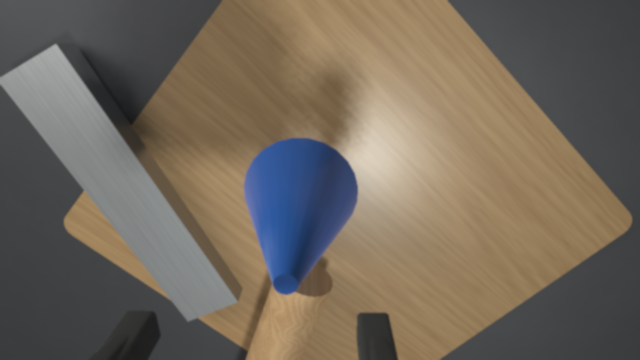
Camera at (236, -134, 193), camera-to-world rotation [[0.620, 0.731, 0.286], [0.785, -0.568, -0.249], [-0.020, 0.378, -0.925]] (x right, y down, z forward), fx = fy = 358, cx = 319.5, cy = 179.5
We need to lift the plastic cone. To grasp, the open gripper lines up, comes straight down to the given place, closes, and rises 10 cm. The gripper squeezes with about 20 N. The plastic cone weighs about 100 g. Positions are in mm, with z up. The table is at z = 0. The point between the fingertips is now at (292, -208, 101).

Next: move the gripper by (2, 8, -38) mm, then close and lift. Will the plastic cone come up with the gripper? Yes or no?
Yes
